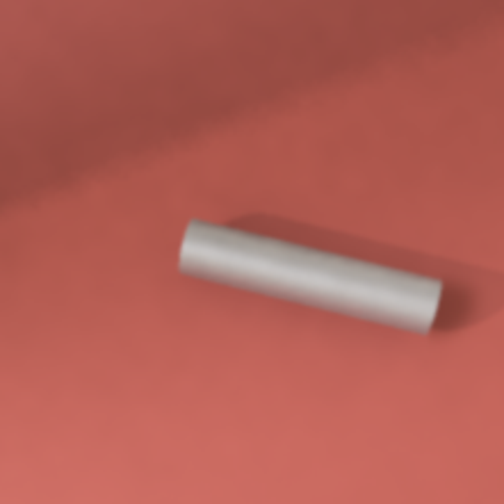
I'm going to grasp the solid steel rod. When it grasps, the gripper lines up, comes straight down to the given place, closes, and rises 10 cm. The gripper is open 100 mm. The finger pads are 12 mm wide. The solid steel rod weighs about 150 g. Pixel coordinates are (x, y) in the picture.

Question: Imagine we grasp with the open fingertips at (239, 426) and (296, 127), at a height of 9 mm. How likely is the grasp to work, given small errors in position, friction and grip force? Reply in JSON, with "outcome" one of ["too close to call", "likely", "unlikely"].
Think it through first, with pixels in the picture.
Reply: Way in: clear.
The fingers overlap it by 9 mm from their tips.
Width at the pads: 17 mm
Once gripped, the pads press on it about 5° from head-on.
Weight: about 150 g
Center of mass: (309, 276), 13 mm horizontally from the middle of where it's gripped
The pads can hold that.
Answer: {"outcome": "likely"}
